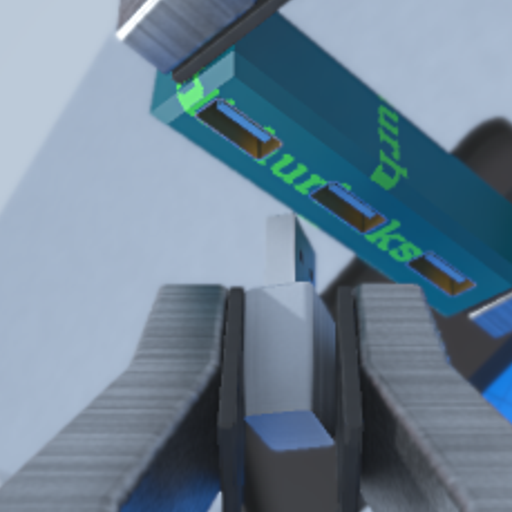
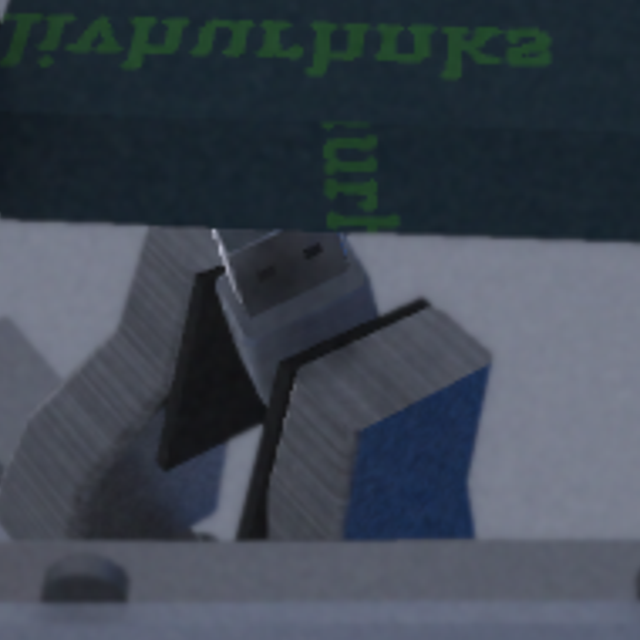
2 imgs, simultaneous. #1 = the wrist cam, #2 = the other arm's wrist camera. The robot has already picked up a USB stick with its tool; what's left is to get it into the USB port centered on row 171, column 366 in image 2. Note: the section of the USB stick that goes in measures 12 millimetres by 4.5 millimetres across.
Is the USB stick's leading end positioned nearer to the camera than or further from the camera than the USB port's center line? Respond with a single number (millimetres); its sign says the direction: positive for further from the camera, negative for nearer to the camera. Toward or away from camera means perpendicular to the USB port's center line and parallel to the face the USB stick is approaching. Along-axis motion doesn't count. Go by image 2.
3.5
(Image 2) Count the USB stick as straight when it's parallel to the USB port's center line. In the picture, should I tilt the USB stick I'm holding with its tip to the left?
No
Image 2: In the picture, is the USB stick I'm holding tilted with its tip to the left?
Yes
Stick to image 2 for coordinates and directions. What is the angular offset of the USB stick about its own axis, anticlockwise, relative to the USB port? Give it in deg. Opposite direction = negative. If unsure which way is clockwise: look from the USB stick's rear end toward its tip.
-29
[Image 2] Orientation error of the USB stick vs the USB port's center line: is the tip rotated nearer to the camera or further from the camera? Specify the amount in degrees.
3° nearer
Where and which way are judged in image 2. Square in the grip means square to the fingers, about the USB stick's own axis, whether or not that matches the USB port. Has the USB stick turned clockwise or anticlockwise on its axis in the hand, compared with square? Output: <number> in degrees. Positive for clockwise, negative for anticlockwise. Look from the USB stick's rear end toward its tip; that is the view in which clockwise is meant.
-16
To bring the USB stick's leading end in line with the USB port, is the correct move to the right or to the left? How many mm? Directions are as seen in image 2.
9.6 mm right
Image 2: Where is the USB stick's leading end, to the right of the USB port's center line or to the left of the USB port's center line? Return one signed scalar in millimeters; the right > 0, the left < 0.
-9.6
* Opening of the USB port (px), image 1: (348, 207)
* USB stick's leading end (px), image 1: (291, 234)
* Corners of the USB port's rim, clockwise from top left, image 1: (308, 195), (333, 180), (387, 220), (362, 233)
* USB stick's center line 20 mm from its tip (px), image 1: (291, 359)
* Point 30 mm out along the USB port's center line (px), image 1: (347, 372)
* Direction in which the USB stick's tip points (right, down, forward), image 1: [-0.01, -0.86, 0.50]
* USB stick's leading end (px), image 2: (271, 214)
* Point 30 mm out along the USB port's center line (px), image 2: (370, 352)
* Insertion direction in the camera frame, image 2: [-0.01, -0.77, -0.64]
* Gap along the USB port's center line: 10.0 mm
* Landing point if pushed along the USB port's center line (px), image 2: (266, 149)
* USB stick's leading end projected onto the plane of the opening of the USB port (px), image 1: (293, 183)
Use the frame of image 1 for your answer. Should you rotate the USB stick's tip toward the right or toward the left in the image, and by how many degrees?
Toward the right, 2°
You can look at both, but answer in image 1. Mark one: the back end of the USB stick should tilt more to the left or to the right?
left
